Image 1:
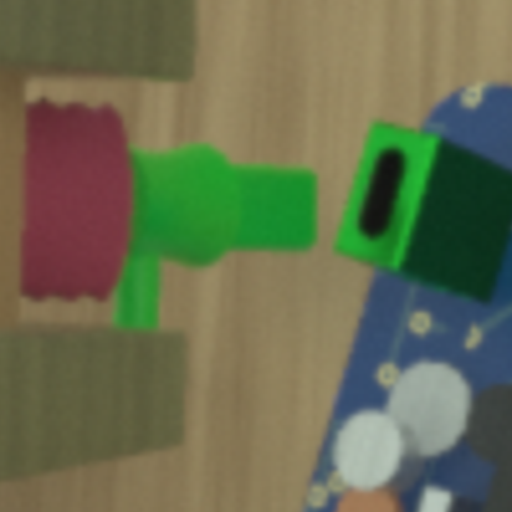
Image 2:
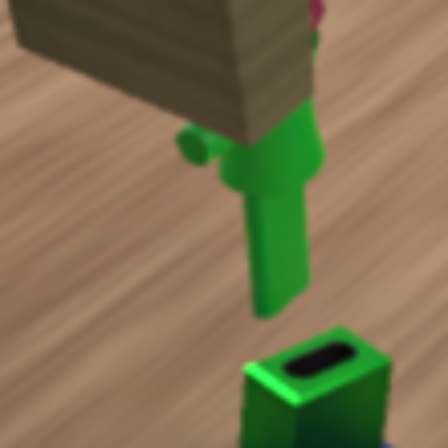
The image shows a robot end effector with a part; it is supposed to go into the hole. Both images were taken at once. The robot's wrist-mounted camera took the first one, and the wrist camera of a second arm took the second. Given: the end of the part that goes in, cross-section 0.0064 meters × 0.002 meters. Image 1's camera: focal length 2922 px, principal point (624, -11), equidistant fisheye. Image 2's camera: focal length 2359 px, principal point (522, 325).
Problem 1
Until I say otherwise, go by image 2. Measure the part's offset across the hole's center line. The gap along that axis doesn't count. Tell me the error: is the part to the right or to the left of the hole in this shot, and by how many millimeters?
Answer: To the left, 3.6 millimeters
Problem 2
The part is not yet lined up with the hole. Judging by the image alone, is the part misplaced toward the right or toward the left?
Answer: Toward the left
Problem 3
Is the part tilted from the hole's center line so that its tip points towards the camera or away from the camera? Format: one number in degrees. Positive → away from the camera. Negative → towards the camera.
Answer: 9
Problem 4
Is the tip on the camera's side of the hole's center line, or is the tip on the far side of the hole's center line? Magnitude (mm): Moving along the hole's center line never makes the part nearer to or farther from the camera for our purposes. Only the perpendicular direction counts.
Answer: 1.0 mm to the camera's side
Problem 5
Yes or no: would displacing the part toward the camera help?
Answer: No
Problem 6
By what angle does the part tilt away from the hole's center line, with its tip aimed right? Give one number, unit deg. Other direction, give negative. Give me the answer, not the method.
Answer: 7
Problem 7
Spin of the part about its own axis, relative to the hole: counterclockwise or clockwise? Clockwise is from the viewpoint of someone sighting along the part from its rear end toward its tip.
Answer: Counterclockwise
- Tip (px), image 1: (307, 209)
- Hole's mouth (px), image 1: (382, 192)
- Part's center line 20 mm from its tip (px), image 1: (145, 204)
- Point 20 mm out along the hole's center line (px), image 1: (237, 130)
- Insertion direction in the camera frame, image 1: [0.44, 0.28, 0.85]
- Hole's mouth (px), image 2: (320, 359)
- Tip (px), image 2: (281, 297)
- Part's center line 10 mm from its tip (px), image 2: (274, 200)
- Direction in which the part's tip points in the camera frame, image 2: [-0.01, 0.74, 0.67]
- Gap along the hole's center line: 6.2 mm
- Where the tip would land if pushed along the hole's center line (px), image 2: (276, 362)
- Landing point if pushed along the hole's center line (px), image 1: (350, 227)
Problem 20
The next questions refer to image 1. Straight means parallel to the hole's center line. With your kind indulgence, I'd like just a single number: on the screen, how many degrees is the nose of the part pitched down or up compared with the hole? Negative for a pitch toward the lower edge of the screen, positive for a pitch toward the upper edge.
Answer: +11°
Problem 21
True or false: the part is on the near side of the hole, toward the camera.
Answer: False
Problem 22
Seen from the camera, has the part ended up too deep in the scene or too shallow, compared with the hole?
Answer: Too deep
